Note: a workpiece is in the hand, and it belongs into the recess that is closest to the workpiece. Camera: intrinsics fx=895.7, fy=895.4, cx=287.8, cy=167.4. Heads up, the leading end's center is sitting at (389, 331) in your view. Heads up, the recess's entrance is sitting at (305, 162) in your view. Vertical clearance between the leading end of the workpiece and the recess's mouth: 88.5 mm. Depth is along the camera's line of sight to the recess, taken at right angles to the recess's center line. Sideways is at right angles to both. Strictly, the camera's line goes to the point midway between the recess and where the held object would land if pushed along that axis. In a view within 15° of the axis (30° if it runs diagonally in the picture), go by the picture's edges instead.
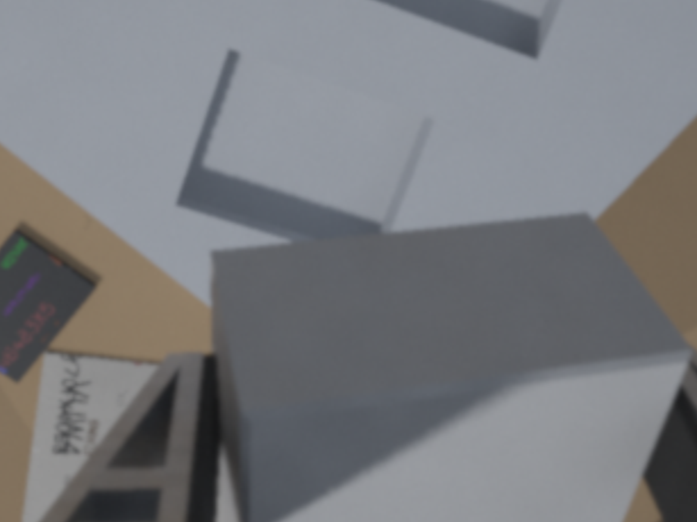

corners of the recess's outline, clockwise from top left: (228, 48), (435, 119), (376, 266), (174, 205)
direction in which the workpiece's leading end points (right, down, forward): [-0.20, -0.56, 0.80]
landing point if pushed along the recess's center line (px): (303, 168)
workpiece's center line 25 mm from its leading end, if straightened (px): (441, 427)
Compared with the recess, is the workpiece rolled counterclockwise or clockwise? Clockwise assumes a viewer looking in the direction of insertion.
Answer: counterclockwise
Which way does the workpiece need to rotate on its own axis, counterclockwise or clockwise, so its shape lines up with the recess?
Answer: clockwise
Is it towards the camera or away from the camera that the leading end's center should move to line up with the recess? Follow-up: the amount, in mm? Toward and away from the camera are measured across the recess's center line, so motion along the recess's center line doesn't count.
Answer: towards, 1.1 mm
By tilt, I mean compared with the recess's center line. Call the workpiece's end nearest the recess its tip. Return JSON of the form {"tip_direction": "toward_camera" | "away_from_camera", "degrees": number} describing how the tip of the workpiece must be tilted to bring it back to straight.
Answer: {"tip_direction": "away_from_camera", "degrees": 20}
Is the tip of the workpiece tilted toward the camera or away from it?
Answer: toward
